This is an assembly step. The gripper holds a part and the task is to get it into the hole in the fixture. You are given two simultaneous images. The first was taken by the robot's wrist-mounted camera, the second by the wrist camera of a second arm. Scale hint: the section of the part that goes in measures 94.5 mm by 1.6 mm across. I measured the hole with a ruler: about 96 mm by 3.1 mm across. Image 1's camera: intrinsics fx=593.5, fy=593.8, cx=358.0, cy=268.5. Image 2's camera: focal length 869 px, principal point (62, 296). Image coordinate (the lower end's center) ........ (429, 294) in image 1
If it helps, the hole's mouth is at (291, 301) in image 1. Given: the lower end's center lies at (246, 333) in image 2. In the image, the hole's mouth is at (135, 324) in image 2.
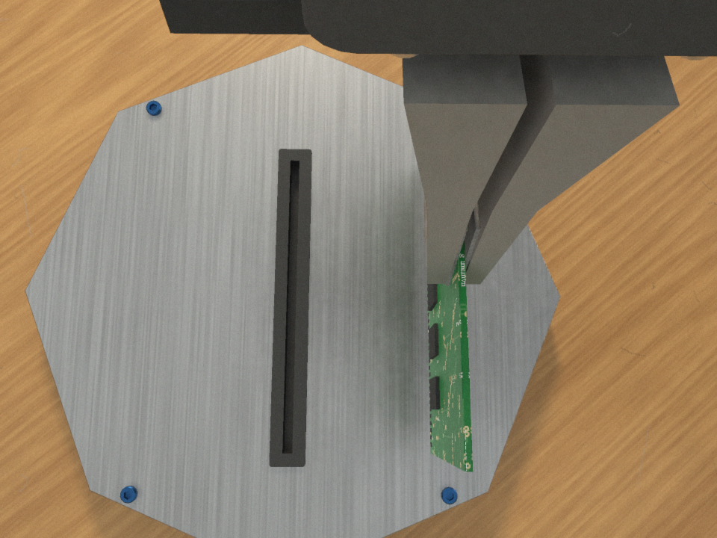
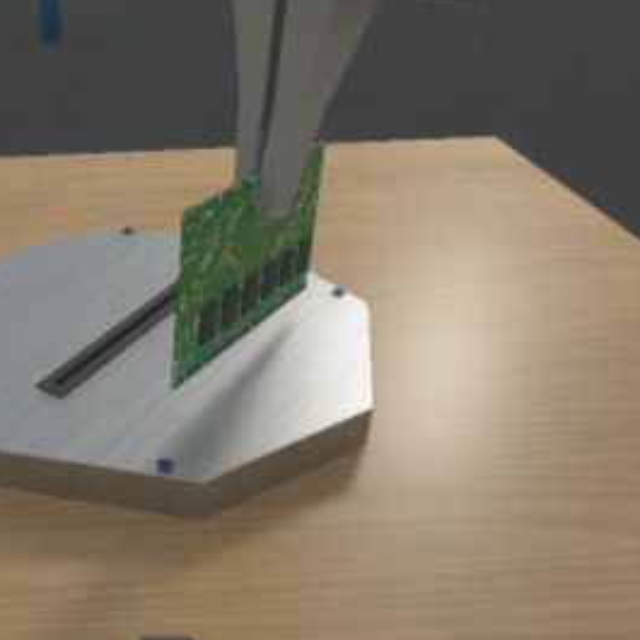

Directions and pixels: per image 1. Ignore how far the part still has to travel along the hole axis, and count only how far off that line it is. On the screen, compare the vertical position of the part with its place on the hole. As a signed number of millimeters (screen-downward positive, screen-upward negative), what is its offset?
-1.3 mm
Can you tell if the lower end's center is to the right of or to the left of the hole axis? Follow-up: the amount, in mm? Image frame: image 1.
Right, 43.9 mm
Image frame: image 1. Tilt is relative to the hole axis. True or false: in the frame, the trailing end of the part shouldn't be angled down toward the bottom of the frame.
False
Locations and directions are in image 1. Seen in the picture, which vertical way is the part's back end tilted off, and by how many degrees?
Up, 5°
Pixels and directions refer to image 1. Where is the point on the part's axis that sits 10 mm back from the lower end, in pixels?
(433, 287)
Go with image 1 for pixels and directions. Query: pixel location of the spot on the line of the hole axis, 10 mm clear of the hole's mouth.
(288, 298)
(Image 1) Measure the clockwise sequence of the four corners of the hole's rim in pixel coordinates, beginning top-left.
(290, 163), (299, 163), (292, 450), (282, 450)
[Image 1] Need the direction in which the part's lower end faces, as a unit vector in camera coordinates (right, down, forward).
[0.00, 0.24, 0.97]
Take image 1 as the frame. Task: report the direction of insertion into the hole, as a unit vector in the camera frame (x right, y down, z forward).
[-0.02, 0.15, 0.99]
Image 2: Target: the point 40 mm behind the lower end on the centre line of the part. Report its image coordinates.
(257, 223)
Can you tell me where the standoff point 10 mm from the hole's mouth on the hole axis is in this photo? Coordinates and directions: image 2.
(136, 301)
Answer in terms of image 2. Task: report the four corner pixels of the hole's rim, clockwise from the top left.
(54, 381), (196, 274), (203, 276), (61, 384)
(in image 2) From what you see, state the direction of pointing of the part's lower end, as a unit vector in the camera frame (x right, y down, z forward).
[0.00, 0.91, 0.42]
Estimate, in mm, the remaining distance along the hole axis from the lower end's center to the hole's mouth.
10.9 mm
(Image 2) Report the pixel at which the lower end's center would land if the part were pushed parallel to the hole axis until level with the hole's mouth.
(243, 359)
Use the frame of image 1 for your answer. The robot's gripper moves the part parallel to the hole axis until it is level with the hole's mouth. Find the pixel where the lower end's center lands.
(425, 297)
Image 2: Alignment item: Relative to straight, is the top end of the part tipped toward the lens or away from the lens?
The top end is tipped 5° away from the lens.
